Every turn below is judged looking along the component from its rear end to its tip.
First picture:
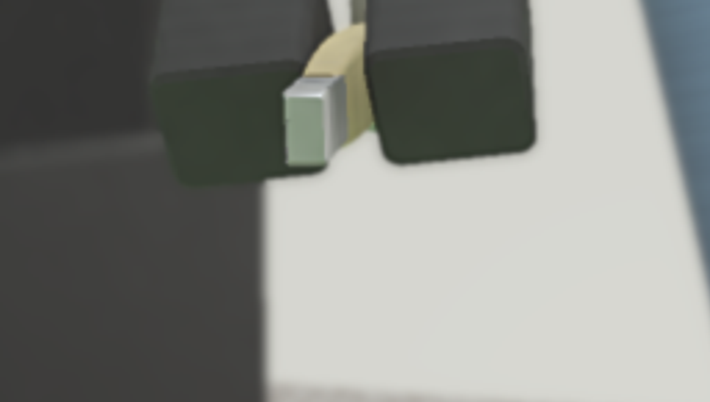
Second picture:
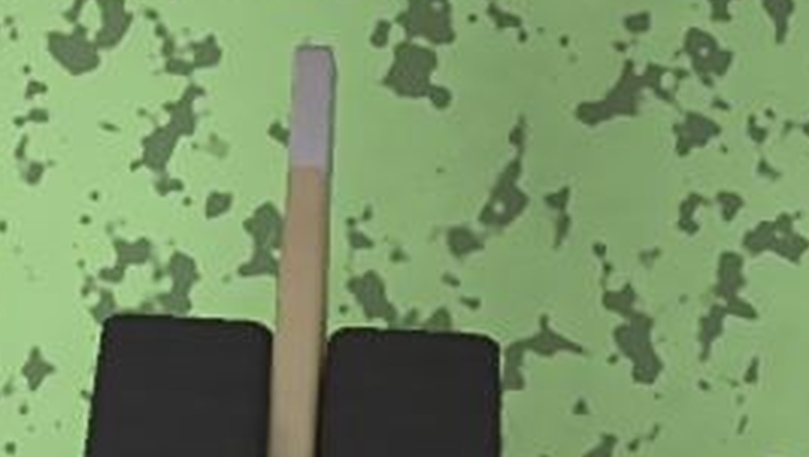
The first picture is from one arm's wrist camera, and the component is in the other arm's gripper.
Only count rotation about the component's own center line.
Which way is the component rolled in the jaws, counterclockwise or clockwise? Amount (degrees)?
5.6° counterclockwise
